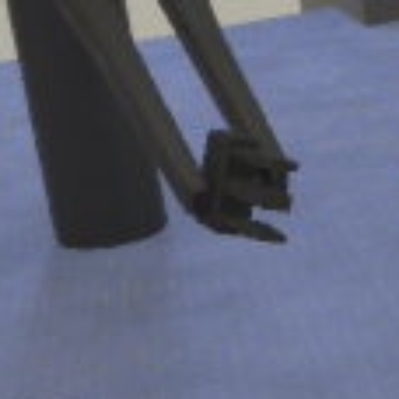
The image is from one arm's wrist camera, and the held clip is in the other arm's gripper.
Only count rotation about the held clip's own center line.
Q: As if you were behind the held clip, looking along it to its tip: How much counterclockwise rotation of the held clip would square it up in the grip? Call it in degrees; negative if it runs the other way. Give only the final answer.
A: -22
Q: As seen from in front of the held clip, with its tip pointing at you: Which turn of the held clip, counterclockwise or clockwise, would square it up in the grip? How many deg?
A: 22° counterclockwise
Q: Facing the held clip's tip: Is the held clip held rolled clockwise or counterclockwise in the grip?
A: Clockwise
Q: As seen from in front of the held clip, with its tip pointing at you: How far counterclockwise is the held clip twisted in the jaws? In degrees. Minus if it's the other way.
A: -22
